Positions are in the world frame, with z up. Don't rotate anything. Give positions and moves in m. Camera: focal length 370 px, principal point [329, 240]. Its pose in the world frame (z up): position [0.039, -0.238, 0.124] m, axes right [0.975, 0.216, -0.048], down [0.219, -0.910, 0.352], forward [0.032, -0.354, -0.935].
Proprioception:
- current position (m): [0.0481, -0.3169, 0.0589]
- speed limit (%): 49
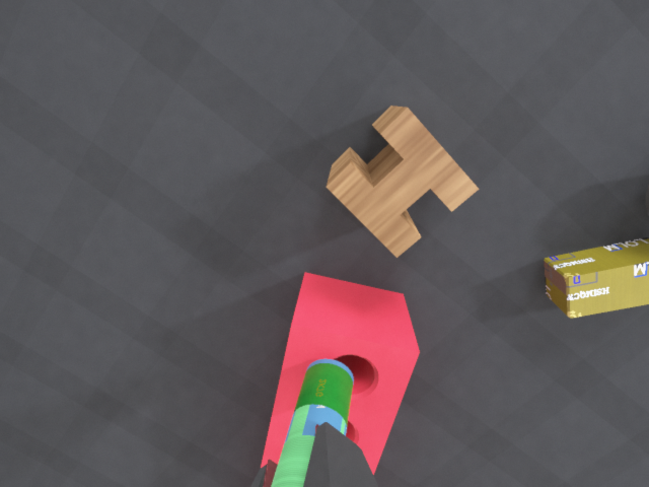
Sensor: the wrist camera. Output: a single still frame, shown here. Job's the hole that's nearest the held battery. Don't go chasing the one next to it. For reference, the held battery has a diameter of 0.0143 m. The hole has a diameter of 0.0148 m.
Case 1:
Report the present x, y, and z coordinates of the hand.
[0.0481, -0.3169, 0.0589]
